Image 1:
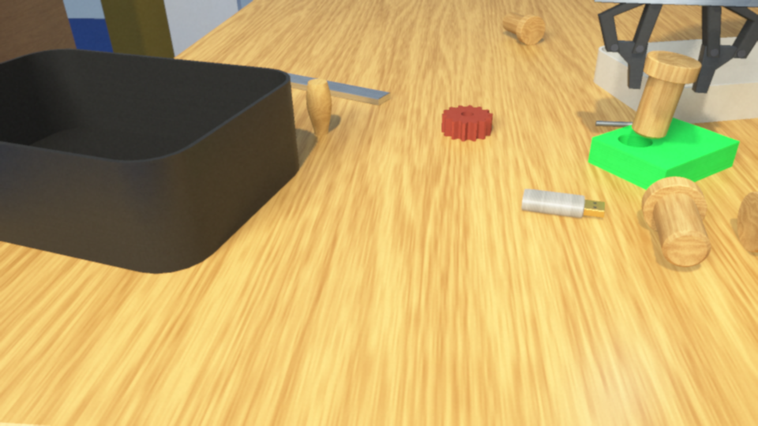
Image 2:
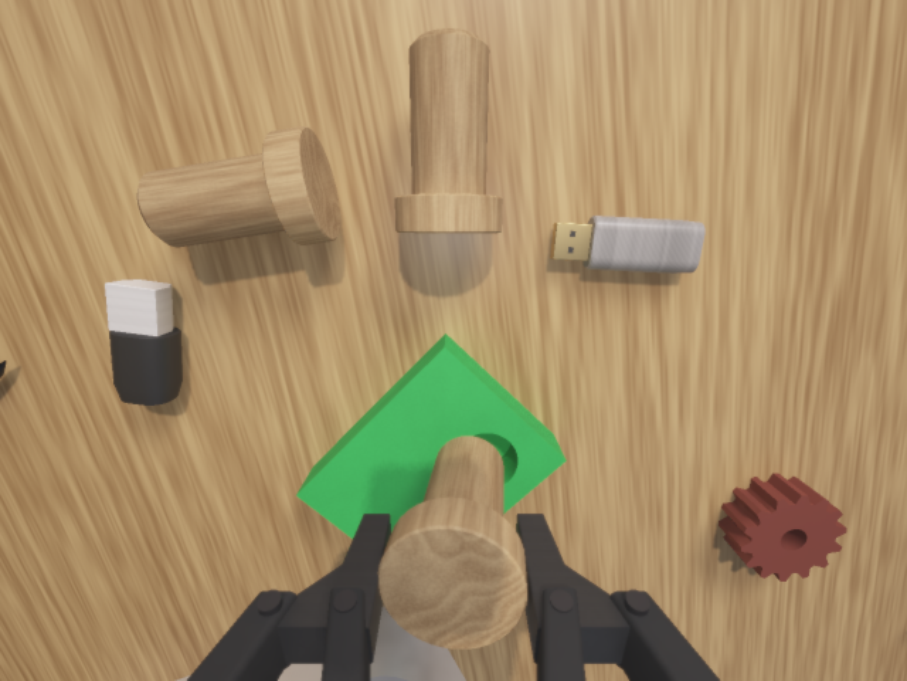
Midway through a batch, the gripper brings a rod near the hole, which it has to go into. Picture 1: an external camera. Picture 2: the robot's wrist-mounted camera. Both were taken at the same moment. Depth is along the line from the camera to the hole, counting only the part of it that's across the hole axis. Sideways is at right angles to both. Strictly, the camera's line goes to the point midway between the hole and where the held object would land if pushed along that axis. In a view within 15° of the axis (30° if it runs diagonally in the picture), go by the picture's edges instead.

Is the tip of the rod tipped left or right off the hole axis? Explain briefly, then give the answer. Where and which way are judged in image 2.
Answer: Tip at (469, 463)
50 mm back along its center line: (450, 588)
If it were straight, that would be at (477, 591)
The difference has a component of 26.1 px left
At about 4.61 px/mm, that's 26.1 / 4.61 = 5.7 mm
Its tail end leans asin(5.7 / 50) = 7° that way, so its tip points right
=> Right

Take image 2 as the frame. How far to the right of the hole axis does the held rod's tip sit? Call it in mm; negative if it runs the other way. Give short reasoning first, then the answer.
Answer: Tip at (469, 463), hole at (486, 462)
Gap along the axis ≈ 8.2 mm
Pushed straight in, it lands at (469, 451)
Its miss has a component of 15.9 px left
Scale that way ≈ 2.84 px/mm
Offset = 15.9 / 2.84 = 5.6 mm
=> -5.6

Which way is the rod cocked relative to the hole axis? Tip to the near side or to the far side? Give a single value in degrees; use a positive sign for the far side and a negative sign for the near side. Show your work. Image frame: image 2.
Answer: Tip at (469, 463)
50 mm back along its center line: (450, 588)
If it were straight, that would be at (477, 591)
The difference has a component of 3.3 px to the near side
At about 3.73 px/mm, that's 3.3 / 3.73 = 0.9 mm
Its tail end leans asin(0.9 / 50) = 1° that way, so its tip points to the far side
=> 1

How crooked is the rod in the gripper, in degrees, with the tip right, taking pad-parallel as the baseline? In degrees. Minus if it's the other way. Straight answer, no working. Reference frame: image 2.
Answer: 7

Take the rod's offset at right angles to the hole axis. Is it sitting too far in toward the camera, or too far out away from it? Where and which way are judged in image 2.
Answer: Too far in toward the camera

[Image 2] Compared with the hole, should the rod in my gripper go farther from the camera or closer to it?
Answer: It should go farther from the camera.
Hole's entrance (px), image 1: (635, 140)
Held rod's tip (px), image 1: (647, 132)
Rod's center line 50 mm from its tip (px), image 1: (673, 60)
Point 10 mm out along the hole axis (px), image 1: (638, 127)
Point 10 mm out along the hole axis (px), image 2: (488, 478)
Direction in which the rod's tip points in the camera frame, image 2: [0.12, -0.26, 0.96]
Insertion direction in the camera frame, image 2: [0.00, -0.27, 0.96]
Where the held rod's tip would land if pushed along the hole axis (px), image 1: (645, 144)
